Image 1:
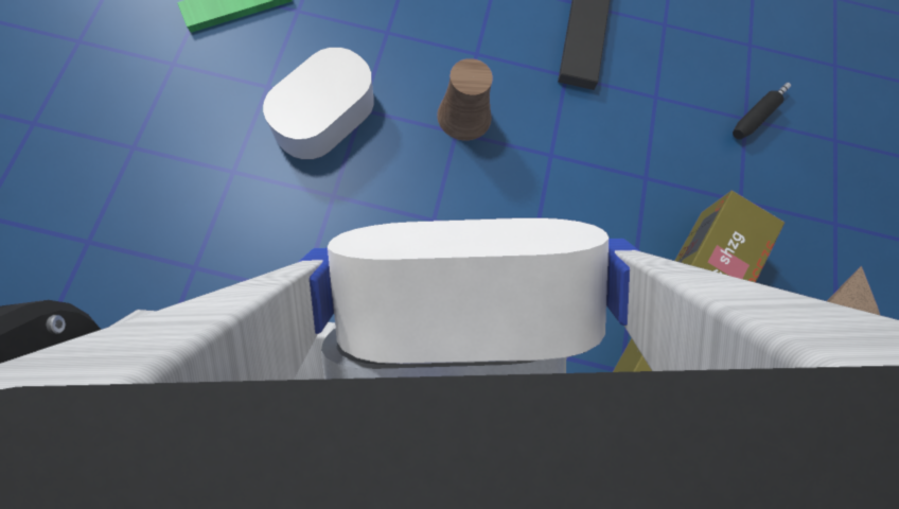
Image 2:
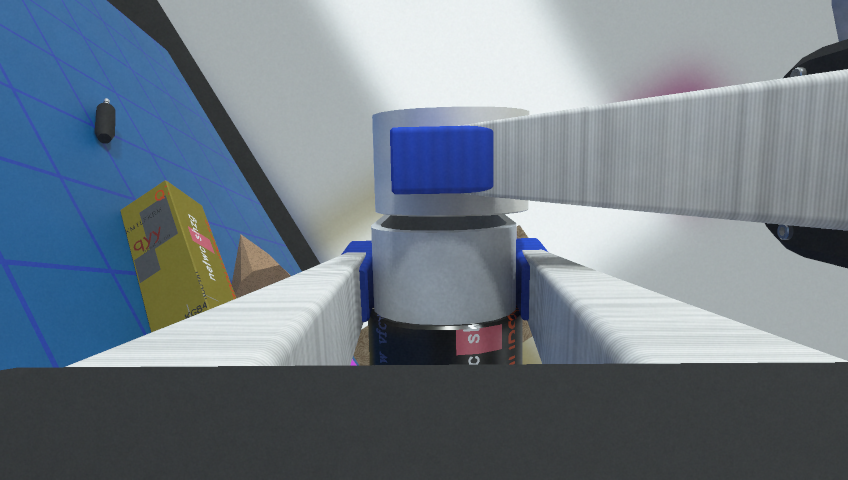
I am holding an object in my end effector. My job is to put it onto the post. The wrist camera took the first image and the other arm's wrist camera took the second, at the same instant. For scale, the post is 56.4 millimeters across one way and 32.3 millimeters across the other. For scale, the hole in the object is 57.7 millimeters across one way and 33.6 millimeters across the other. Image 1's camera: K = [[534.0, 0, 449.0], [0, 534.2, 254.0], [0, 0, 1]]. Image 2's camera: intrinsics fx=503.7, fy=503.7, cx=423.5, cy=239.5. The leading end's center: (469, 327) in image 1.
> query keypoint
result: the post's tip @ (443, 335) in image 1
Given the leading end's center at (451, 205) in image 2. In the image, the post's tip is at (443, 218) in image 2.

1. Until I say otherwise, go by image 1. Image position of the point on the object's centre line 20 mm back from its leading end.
(466, 242)
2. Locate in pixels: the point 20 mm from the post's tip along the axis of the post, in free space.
(440, 253)
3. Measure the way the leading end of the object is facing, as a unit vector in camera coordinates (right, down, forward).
[0.04, 0.97, 0.25]
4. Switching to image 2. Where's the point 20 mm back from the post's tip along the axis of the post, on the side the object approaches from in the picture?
(441, 136)
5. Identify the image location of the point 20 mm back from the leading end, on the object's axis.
(450, 127)
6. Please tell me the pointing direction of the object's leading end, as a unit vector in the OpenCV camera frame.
[0.02, 0.99, 0.14]
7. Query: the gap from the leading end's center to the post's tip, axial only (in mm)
3 mm
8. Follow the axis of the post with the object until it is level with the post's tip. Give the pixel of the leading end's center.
(451, 215)
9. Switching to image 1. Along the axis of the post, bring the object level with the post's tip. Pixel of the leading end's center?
(469, 338)
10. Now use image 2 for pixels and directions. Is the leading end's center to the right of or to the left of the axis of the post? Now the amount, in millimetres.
right, 2 mm
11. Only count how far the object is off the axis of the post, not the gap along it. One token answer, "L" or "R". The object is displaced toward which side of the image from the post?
R
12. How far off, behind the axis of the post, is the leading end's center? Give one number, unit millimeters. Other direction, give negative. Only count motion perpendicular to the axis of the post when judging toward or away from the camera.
6
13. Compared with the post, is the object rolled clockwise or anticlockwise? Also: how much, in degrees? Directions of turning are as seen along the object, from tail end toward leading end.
clockwise, 1°
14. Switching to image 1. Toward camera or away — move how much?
2 mm away from the camera.
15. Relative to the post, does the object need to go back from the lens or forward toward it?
Back from the lens, 2 mm.
